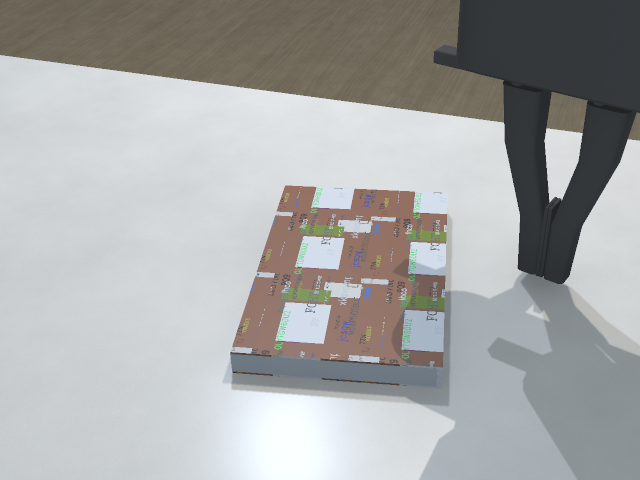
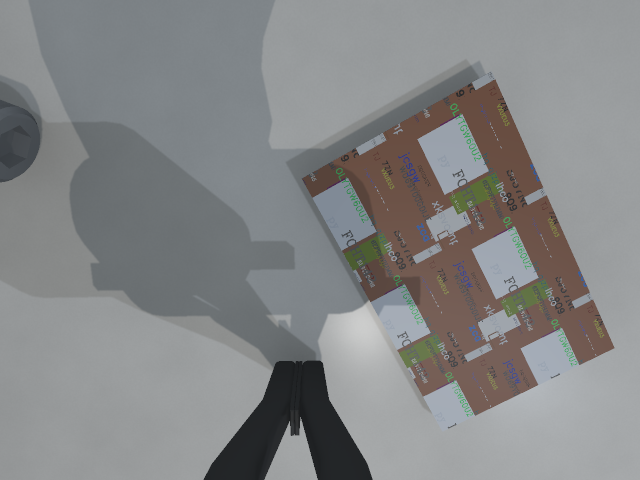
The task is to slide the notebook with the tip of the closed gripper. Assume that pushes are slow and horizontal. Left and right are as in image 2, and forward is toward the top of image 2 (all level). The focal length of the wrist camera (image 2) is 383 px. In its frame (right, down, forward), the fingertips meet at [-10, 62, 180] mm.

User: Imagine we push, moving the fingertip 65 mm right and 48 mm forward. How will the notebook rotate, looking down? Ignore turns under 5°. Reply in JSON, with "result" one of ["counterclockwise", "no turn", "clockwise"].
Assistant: {"result": "no turn"}

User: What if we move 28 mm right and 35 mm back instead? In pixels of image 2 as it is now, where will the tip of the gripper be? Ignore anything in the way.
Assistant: [358, 438]

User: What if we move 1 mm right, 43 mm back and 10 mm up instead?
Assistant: [302, 468]
